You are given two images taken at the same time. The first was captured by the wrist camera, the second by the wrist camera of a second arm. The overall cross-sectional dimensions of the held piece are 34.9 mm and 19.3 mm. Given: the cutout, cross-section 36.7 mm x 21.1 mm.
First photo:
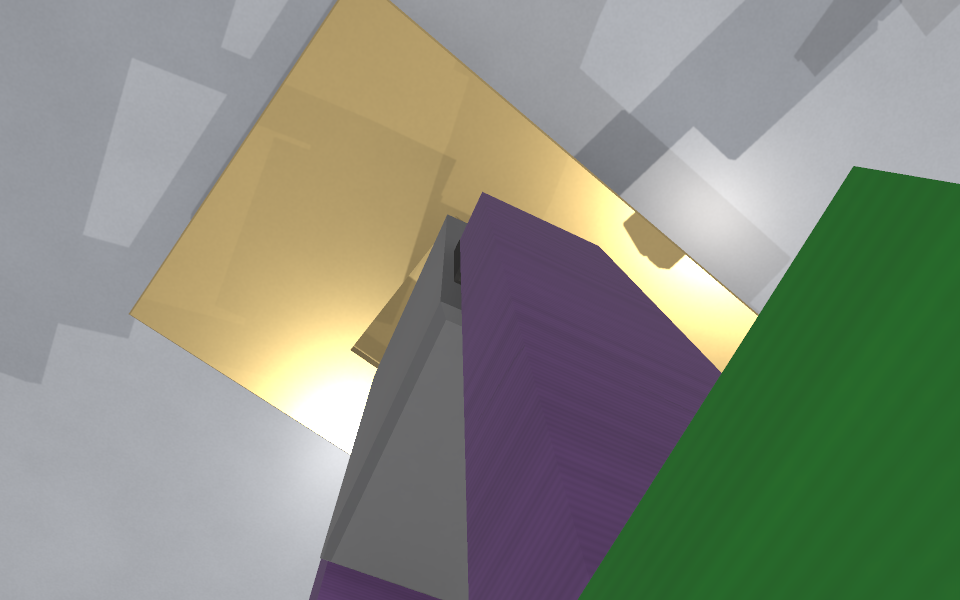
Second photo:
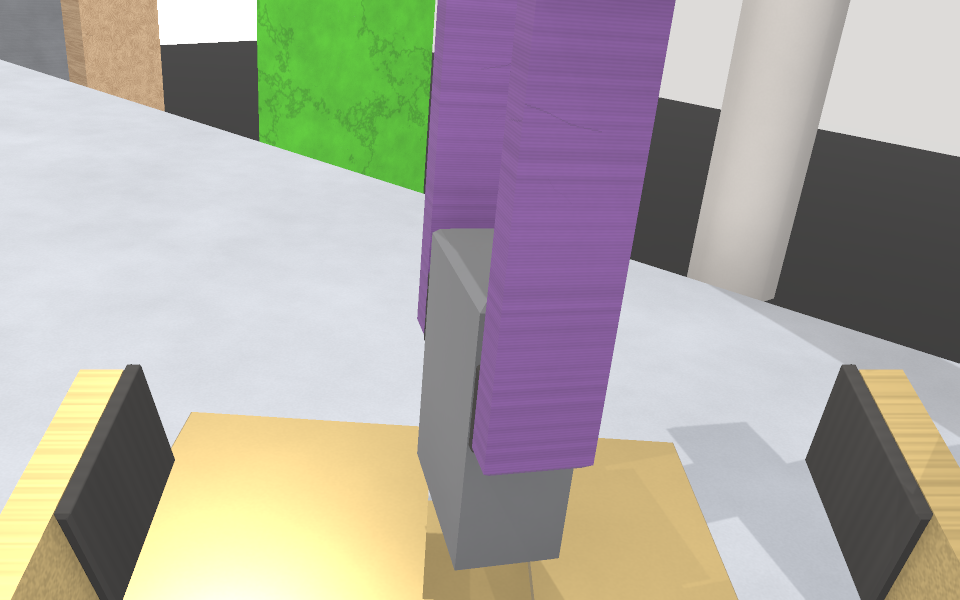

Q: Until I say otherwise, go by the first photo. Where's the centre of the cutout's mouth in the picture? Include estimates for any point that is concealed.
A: (441, 314)
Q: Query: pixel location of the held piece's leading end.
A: (456, 316)
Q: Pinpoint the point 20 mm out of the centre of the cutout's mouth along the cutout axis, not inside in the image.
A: (439, 352)
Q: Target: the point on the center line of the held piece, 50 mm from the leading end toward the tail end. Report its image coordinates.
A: (456, 465)
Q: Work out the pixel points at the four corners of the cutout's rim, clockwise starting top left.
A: (455, 215), (536, 278), (429, 404), (350, 350)
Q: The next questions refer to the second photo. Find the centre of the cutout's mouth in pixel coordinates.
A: (477, 535)
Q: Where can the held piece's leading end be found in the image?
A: (481, 506)
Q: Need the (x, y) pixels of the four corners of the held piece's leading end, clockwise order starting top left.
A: (423, 461), (500, 454), (549, 559), (459, 570)
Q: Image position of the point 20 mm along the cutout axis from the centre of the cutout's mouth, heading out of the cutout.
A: (486, 455)
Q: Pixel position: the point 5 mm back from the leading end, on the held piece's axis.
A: (484, 485)
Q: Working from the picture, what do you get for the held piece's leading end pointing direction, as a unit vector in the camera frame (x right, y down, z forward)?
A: [-0.09, 0.91, 0.41]
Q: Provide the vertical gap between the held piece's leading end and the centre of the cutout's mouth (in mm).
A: 11 mm
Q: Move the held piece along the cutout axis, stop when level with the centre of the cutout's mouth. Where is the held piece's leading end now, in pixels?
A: (476, 551)
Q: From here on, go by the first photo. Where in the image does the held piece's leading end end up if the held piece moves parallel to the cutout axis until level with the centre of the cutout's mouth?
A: (456, 298)
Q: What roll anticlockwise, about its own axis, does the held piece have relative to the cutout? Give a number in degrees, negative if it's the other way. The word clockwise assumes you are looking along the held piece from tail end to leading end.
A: 14
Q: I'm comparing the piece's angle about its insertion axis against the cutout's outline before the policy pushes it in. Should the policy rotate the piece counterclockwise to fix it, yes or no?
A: No.
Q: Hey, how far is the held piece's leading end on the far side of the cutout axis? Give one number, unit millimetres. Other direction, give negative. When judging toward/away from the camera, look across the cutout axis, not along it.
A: -4
